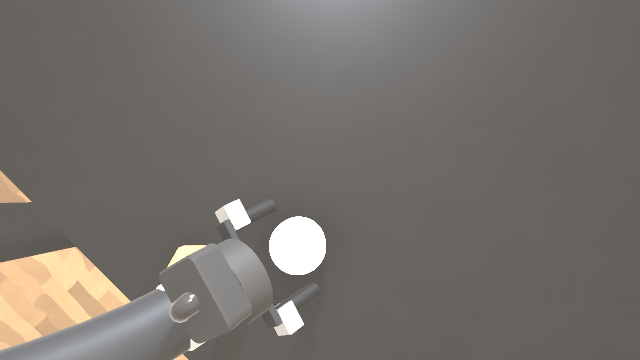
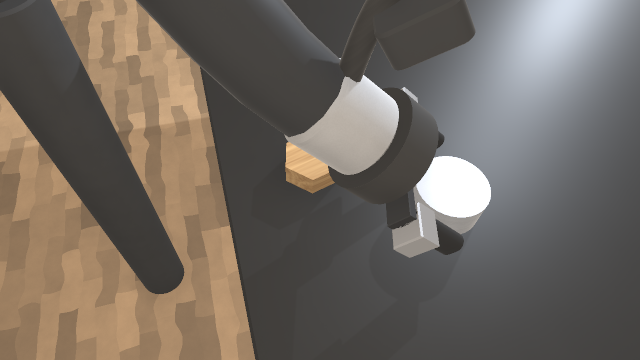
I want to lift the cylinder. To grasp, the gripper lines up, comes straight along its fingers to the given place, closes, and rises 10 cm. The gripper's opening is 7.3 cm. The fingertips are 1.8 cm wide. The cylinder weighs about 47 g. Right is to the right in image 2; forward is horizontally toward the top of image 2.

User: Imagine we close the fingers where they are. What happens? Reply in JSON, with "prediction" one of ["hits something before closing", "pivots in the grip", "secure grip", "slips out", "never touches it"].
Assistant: {"prediction": "secure grip"}
